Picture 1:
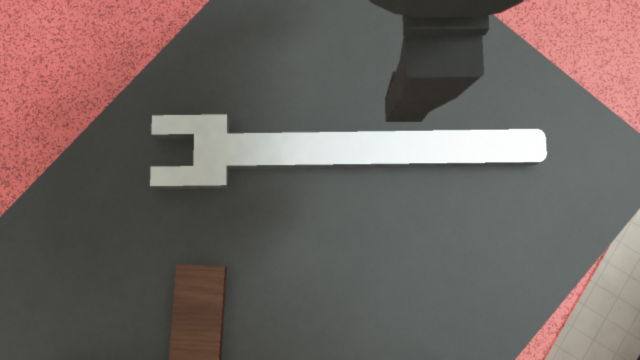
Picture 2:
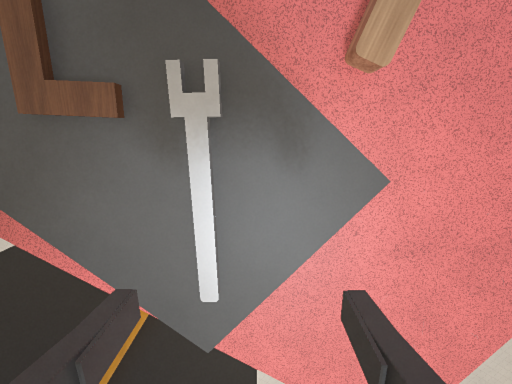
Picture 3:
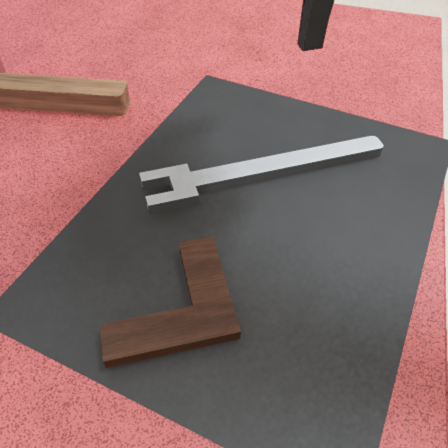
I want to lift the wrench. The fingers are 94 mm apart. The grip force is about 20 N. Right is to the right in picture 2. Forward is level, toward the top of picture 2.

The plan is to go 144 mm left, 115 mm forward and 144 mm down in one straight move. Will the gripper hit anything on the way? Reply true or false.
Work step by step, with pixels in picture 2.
Path of the gripper's tip: (239, 303) to (96, 88)
Height above the table: 124 mm to -19 mm
After 185 mm, a finger hits the wrench at (169, 103).
Answer: true
